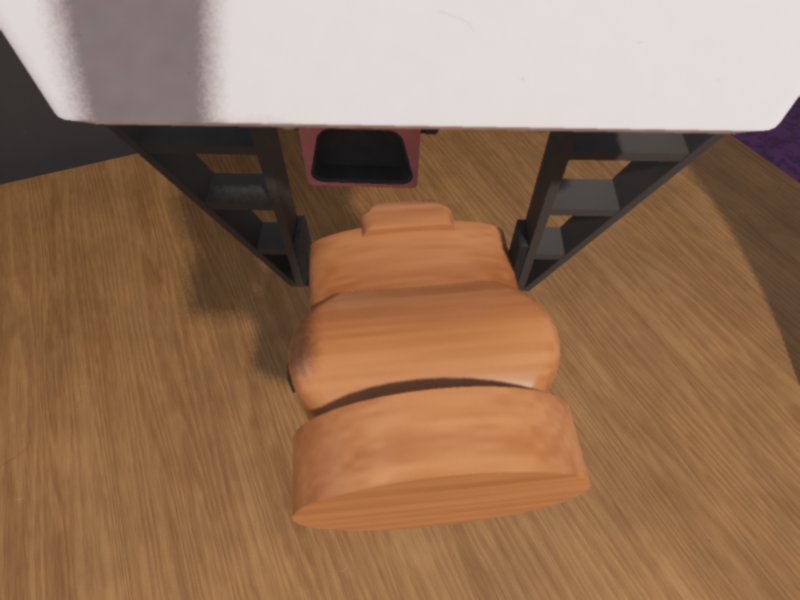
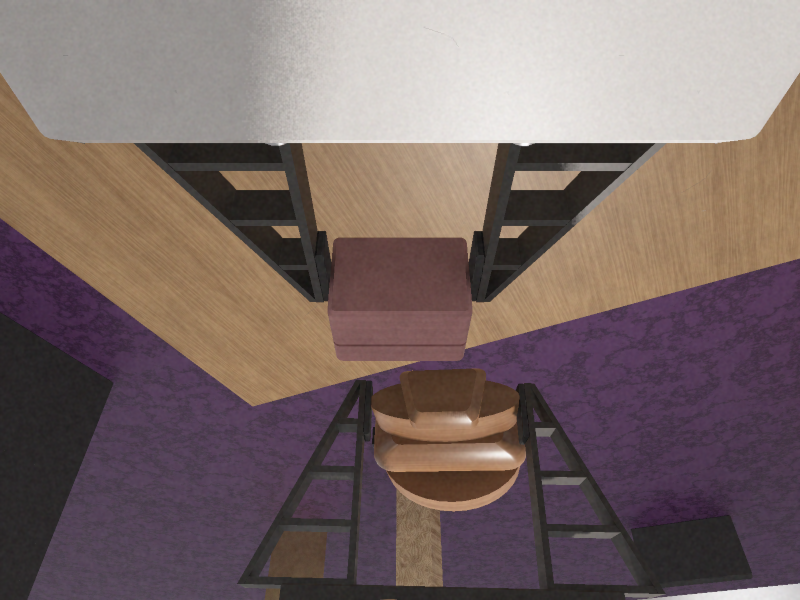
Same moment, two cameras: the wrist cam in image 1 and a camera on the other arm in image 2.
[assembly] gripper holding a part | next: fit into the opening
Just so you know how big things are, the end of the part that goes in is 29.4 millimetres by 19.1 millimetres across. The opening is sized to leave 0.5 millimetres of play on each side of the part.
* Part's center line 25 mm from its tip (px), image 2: [446, 418]
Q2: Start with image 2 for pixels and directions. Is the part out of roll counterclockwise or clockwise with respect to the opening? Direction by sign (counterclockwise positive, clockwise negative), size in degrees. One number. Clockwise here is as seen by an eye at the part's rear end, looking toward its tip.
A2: 1
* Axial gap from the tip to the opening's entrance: 30.6 mm
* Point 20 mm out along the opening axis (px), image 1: [356, 207]
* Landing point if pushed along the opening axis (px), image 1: [406, 140]
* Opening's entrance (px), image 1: [361, 157]
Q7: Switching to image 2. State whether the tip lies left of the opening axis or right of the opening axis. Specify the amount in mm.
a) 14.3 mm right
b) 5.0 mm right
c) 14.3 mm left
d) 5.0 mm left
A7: a
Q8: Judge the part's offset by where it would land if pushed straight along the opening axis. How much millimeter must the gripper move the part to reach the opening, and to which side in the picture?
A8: 14.3 mm to the left
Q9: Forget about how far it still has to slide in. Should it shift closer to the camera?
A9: No
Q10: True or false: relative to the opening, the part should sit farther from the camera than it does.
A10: True
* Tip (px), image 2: [442, 390]
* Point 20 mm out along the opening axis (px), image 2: [399, 354]
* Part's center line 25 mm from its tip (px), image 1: [415, 299]
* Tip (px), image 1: [404, 220]
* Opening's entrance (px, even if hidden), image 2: [399, 322]
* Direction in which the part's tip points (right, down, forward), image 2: [-0.12, -0.55, -0.83]
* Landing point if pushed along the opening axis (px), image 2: [448, 344]
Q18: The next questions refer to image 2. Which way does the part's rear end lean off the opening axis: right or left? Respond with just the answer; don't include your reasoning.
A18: Right
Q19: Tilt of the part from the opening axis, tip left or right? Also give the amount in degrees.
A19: 7° left
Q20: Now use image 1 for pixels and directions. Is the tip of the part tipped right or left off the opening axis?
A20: Left
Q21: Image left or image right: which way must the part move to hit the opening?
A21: Image left
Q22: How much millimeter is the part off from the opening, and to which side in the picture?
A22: 13.3 mm to the right
